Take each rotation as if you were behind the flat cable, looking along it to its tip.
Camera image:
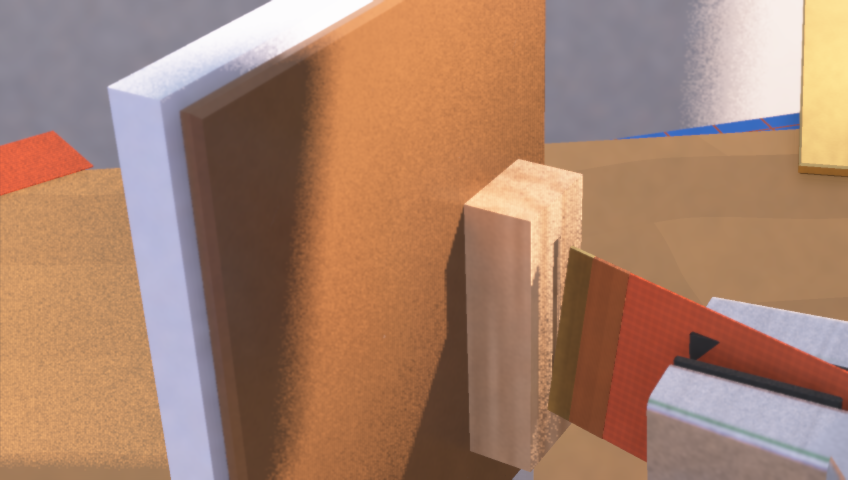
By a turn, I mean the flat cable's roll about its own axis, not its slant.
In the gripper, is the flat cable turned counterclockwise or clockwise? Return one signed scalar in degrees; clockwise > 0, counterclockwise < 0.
7
